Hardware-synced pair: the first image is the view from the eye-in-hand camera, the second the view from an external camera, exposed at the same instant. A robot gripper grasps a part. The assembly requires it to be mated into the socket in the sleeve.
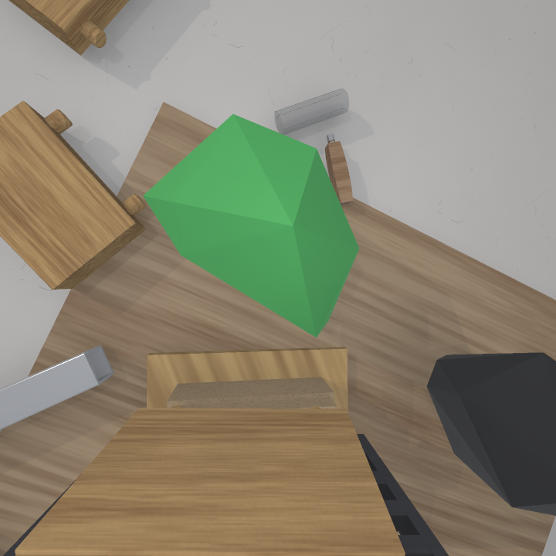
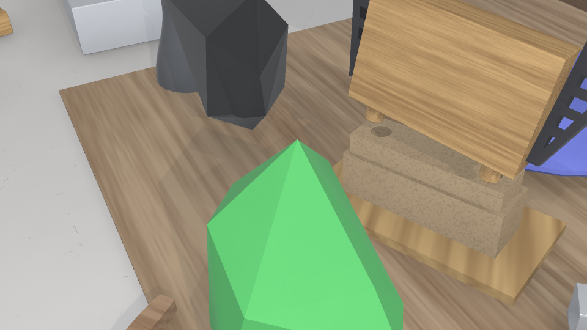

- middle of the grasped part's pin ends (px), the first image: [245, 414]
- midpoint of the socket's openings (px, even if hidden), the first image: [255, 434]
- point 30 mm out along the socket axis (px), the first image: [261, 491]
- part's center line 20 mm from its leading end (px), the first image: [237, 457]
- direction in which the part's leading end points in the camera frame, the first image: [0.01, -0.11, 0.99]
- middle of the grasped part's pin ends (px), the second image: [428, 146]
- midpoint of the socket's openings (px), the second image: [433, 150]
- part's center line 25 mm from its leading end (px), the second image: [448, 86]
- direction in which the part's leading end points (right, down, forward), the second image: [-0.15, 0.80, 0.58]
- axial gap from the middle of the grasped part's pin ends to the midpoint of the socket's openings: 10.2 mm
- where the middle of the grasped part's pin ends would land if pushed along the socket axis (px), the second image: [426, 169]
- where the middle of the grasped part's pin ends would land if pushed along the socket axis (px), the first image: [245, 402]

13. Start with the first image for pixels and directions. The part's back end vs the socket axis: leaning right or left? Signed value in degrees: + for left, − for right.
8.6

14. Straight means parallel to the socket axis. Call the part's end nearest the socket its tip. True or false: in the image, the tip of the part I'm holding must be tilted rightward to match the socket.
False

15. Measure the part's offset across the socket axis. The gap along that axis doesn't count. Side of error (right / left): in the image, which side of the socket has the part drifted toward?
Left

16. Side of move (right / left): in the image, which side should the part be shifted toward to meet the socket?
Right

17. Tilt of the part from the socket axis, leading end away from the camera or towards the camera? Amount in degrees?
6.6° towards

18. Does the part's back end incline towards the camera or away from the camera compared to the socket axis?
away

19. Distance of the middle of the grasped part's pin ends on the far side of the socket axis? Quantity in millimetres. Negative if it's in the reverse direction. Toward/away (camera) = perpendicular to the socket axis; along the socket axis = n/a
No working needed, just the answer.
-12.6

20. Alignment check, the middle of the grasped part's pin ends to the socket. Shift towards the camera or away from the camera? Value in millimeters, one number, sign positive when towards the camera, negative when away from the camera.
-12.6

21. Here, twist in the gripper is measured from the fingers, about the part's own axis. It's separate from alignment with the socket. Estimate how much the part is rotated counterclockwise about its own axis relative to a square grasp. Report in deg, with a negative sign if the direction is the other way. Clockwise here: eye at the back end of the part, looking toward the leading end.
-0.7
